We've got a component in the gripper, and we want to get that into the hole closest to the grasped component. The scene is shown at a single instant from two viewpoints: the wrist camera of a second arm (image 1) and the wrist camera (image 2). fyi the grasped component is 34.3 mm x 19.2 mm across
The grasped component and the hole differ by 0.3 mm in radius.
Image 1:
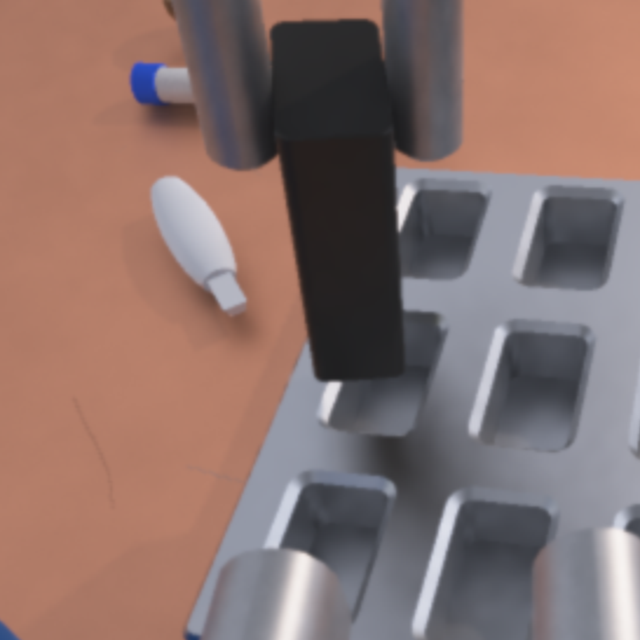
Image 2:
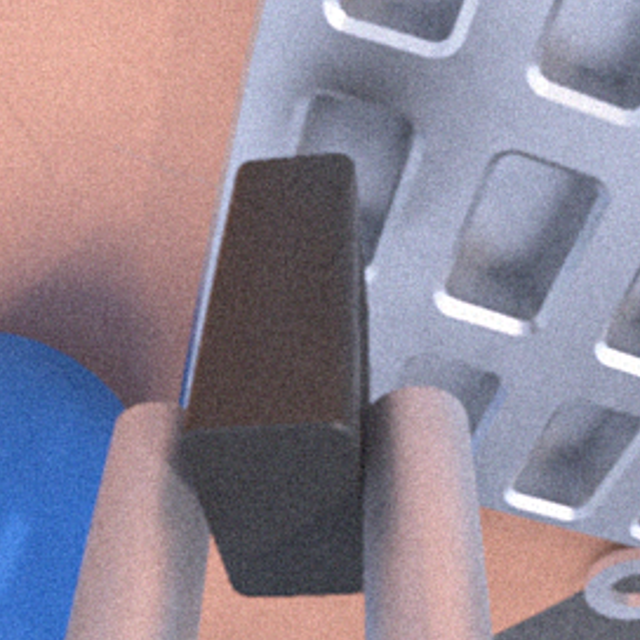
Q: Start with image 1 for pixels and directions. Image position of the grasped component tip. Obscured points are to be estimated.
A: (355, 322)
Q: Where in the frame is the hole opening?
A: (384, 368)
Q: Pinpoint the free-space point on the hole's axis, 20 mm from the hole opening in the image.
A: (367, 304)
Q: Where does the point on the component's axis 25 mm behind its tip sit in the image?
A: (345, 230)
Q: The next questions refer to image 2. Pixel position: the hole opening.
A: (340, 192)
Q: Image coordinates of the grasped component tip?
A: (305, 242)
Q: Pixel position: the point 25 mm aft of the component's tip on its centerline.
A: (298, 339)
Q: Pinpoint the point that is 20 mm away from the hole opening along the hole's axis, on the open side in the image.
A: (322, 252)
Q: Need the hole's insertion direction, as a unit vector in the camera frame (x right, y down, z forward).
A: [0.13, -0.67, 0.73]
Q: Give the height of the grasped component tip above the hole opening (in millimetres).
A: 16 mm
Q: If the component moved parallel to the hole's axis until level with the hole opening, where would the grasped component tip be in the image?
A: (321, 196)
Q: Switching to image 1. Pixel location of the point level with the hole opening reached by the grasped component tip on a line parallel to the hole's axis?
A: (370, 373)
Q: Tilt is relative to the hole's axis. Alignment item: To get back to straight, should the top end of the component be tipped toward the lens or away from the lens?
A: The top end should be tipped 3.0° away from the lens.
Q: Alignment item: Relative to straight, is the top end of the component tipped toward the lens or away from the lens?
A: The top end is tipped 3.0° toward the lens.
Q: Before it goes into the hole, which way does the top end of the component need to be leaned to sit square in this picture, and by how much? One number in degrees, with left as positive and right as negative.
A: 7.2°
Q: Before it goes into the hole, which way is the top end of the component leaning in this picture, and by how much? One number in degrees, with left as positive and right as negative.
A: -7.2°
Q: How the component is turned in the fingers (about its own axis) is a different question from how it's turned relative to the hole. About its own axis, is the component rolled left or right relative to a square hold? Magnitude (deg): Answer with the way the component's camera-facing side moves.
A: 0.0 degrees
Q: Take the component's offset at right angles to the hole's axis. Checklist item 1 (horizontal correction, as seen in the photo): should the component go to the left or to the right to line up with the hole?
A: Right
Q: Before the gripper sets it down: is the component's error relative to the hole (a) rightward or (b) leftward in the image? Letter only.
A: b
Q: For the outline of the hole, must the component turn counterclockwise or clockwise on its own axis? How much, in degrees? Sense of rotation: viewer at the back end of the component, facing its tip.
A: clockwise, 19.9 degrees
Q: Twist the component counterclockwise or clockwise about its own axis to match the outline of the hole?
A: clockwise
